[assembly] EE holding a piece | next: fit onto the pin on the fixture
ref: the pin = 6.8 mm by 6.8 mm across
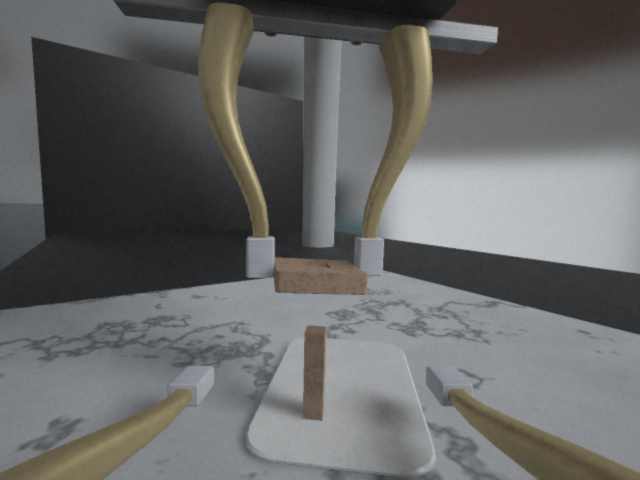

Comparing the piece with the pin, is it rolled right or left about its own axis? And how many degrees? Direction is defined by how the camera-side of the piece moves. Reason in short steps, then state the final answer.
Across its bottom, its midline runs from [274, 282] to [355, 284]
Matched to the pin, that would run from [275, 279] to [356, 287]
So it's rolled about 16° right
So: right, 16°
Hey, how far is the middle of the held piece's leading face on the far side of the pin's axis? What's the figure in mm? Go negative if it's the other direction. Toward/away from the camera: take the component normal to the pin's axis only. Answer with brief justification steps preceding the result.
Bottom at [315, 283], pin at [315, 329]
Gap along the axis ≈ 12.8 mm
Pushed straight on, it lands at [314, 316]
Its miss has a component of 13.2 px farther from the camera
Scale that way ≈ 1.02 px/mm
Offset = 13.2 / 1.02 = 12.9 mm
So: +12.9
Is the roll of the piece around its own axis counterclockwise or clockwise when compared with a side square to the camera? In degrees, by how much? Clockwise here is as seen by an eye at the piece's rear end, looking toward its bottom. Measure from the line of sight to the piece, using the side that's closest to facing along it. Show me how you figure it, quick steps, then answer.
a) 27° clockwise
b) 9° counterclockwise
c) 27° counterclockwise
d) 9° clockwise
Across its bottom, its midline runs from [274, 282] to [355, 284]
Square to the camera, that would run from [274, 280] to [356, 286]
So it's rolled about 9° counterclockwise
So: b
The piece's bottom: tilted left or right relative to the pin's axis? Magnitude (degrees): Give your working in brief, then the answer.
Bottom at [315, 283]
10 mm back along its center line: [317, 257]
If it were straight, that would be at [316, 257]
The difference has a component of 1.2 px right
At about 2.66 px/mm, that's 1.2 / 2.66 = 0.5 mm
Its rear end leans asin(0.5 / 10) = 3° that way, so its bottom points left
So: left, 3°
